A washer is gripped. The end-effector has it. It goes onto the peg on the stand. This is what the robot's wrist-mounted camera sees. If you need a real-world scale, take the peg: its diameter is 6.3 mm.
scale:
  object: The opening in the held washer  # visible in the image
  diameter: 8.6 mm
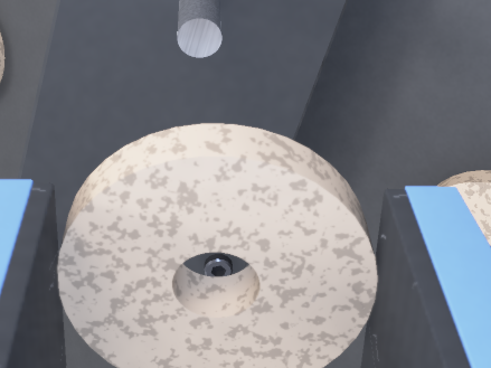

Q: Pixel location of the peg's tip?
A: (199, 38)
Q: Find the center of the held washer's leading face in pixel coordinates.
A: (215, 245)
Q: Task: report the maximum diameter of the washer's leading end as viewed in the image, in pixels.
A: 300 px
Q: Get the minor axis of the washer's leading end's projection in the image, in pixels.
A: 229 px
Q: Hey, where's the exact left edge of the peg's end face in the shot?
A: (177, 38)
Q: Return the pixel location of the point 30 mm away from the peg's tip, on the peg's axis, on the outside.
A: (199, 178)
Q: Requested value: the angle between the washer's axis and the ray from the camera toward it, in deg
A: 44°
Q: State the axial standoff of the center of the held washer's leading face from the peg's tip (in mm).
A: 34 mm
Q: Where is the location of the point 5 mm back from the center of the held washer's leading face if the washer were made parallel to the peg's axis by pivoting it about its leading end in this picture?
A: (216, 284)
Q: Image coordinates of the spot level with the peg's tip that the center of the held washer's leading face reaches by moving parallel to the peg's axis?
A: (211, 70)
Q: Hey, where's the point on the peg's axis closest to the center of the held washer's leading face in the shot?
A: (199, 204)
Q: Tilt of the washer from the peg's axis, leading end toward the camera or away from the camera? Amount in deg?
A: Toward, 1°
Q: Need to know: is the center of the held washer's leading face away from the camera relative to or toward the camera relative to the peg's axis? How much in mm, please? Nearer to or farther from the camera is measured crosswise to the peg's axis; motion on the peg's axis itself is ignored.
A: Away, 5 mm
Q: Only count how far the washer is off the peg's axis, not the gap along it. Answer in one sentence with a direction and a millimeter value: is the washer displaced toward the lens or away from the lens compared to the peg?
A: It is displaced 5 mm away from the lens.
